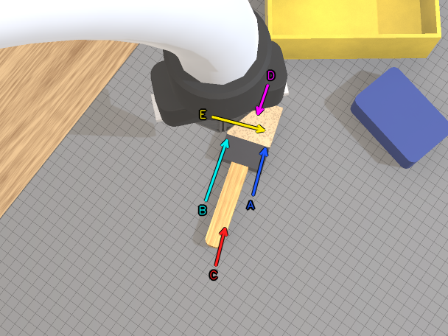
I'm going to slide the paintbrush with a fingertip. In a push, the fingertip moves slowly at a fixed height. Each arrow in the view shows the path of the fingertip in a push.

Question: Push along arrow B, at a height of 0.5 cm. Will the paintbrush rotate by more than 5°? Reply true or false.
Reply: true
